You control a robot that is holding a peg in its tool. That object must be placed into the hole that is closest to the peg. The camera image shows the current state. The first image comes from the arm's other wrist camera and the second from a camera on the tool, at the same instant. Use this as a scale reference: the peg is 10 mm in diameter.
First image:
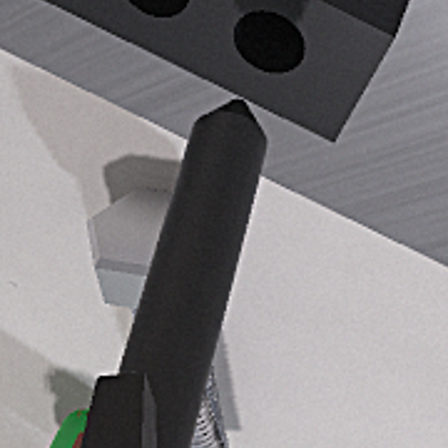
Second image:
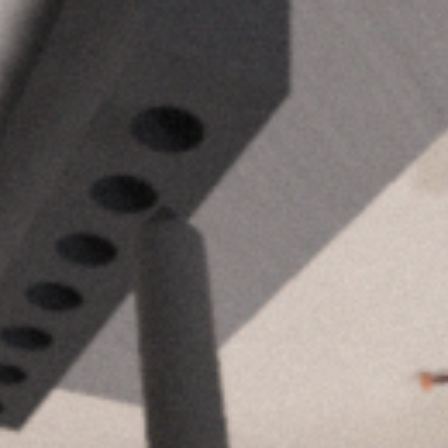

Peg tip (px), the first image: (239, 104)
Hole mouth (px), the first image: (269, 42)
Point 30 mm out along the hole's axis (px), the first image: (196, 190)
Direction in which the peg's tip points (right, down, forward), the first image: [0.21, -0.83, 0.51]
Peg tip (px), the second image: (164, 210)
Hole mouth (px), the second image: (168, 130)
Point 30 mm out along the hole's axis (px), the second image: (159, 319)
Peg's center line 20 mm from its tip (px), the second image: (176, 333)
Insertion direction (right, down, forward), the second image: [0.00, -0.92, 0.38]
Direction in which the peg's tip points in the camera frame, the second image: [-0.13, -0.88, 0.46]
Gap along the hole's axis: 13.3 mm
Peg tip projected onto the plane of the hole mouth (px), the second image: (168, 129)
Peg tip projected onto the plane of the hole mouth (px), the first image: (269, 42)
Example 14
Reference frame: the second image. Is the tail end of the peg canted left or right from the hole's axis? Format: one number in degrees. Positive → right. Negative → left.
7
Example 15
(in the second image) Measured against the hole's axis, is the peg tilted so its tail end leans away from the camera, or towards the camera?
Towards
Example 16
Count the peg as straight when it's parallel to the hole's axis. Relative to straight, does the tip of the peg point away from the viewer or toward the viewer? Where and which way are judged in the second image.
away
